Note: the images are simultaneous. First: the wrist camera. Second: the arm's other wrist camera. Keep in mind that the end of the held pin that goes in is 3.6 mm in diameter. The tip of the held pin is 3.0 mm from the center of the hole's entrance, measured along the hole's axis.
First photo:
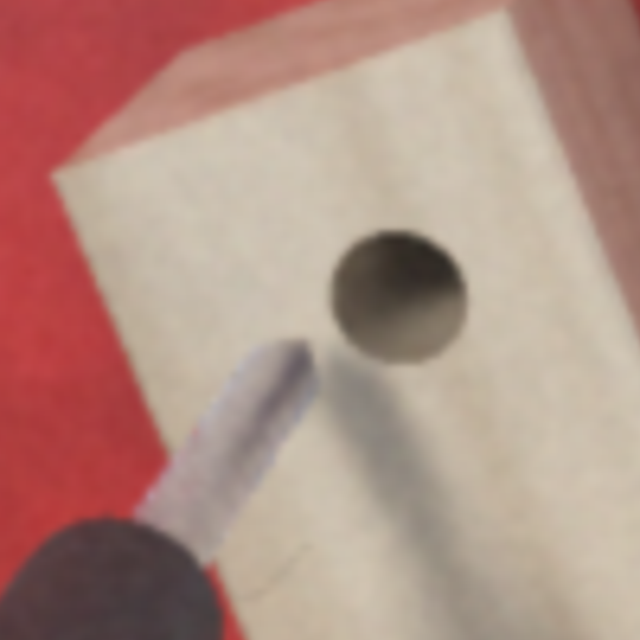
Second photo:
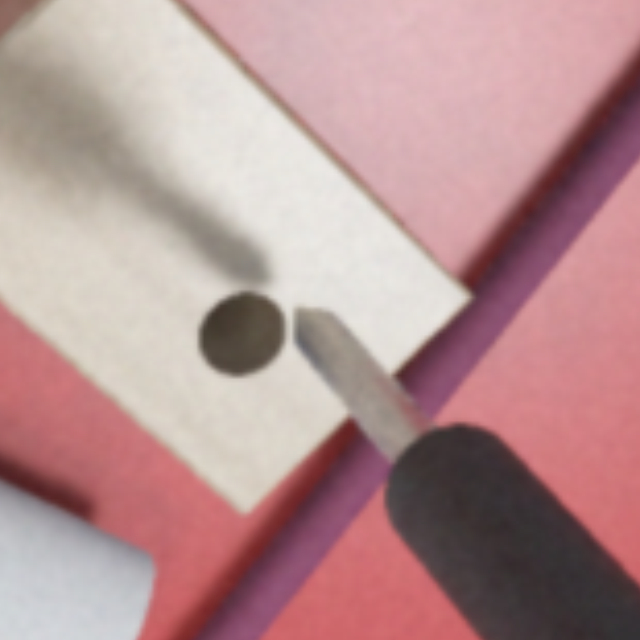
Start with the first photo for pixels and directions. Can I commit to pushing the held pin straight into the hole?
No. Tilt the held pin's tail end 2° up in the image, pivoting on its tip. Shift the held pin 3.7 mm right and 1.6 mm up in the image. Then guide it straight in.
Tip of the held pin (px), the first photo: [303, 342]
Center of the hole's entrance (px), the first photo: [398, 298]
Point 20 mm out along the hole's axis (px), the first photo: [313, 423]
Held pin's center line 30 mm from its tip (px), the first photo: [145, 577]
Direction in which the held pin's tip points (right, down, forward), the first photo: [0.32, -0.26, 0.91]
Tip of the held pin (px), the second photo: [297, 309]
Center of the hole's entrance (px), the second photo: [242, 334]
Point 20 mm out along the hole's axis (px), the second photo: [322, 445]
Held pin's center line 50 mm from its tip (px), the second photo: [542, 593]
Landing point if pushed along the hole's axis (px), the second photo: [285, 294]
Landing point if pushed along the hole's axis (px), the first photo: [316, 324]
